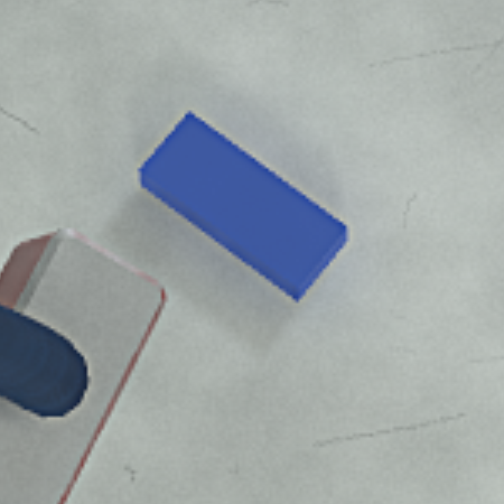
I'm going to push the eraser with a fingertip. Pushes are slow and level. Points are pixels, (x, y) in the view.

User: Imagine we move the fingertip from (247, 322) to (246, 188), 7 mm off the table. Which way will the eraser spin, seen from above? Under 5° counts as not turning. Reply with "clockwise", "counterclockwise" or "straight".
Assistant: counterclockwise
